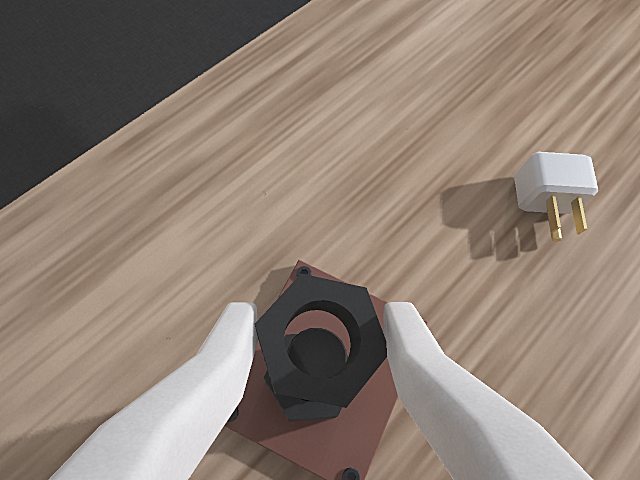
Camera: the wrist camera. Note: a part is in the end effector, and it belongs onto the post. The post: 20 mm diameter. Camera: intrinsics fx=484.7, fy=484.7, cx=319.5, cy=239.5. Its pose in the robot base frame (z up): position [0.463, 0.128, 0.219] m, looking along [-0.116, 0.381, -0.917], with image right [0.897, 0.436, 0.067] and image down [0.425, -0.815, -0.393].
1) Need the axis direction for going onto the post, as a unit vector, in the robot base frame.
[0.00, 0.00, -1.00]
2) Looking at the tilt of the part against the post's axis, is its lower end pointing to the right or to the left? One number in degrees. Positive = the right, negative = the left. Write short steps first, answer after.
Lower end at (316, 344)
10 mm back along its center line: (320, 340)
If it were straight, that would be at (318, 337)
The difference has a component of 1.4 px to the right
At about 3.57 px/mm, that's 1.4 / 3.57 = 0.4 mm
Its back end leans asin(0.4 / 10) = 2° that way, so its lower end points to the left
Answer: -2
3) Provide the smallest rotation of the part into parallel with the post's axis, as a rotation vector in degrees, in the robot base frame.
[-4, -4, 0]
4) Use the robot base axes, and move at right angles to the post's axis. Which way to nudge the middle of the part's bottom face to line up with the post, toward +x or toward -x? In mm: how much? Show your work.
Move to the right ≈ 0.9 mm, along [0.90, 0.44, 0.00]
Move toward the bottom of the picture ≈ 2.0 mm, along [0.44, -0.90, 0.00]
x: 0.9 × 0.9 + 2.0 × 0.44 = 1.7 mm
Answer: 1.7 mm +x
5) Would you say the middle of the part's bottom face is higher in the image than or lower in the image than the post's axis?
higher
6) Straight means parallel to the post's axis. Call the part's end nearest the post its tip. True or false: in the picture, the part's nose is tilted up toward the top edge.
True
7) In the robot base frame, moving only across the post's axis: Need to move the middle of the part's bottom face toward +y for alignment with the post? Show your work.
Move to the right ≈ 0.9 mm, along [0.90, 0.44, 0.00]
Move toward the bottom of the picture ≈ 2.0 mm, along [0.44, -0.90, 0.00]
y: 0.9 × 0.44 + 2.0 × -0.9 = -1.4 mm
Answer: no
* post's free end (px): (317, 357)
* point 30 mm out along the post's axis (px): (324, 337)
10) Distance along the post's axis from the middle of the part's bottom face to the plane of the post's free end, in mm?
Hard to tell from nearly end-on: about 3 to 20 mm. A look from the side would settle it.
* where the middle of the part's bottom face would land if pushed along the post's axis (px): (314, 350)
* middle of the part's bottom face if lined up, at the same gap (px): (319, 351)
